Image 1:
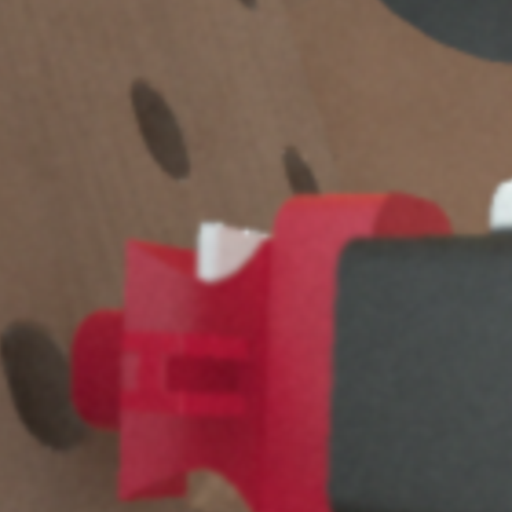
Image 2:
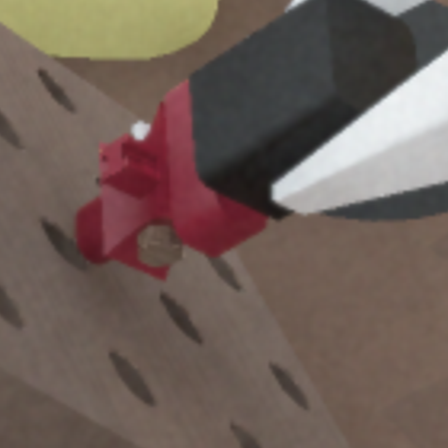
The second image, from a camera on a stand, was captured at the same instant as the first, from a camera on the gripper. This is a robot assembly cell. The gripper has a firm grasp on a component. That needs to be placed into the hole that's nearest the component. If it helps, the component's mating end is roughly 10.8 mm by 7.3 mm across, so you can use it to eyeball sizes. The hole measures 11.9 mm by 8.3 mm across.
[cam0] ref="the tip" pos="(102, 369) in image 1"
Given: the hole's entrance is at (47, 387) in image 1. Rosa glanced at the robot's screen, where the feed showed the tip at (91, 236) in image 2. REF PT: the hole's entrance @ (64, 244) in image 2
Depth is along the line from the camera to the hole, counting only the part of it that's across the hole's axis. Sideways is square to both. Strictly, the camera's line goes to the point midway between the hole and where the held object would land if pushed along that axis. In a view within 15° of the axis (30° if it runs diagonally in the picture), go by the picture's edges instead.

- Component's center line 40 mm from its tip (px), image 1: (485, 389)
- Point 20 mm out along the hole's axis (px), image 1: (229, 299)
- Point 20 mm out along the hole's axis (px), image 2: (151, 158)
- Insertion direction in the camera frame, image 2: [-0.67, 0.64, 0.38]
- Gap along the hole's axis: 3.4 mm
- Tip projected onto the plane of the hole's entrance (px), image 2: (76, 250)
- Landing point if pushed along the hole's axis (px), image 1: (73, 383)

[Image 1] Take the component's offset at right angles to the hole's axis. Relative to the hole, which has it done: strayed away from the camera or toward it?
away

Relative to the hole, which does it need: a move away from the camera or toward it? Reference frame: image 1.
toward

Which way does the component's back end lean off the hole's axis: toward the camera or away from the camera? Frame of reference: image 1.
Toward

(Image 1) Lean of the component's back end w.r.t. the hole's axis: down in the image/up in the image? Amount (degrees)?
Down, 19.6°

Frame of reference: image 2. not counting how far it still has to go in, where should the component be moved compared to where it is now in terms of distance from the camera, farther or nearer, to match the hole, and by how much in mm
nearer, 2.7 mm

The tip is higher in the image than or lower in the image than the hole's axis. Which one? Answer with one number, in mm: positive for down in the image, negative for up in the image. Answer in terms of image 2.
2.1
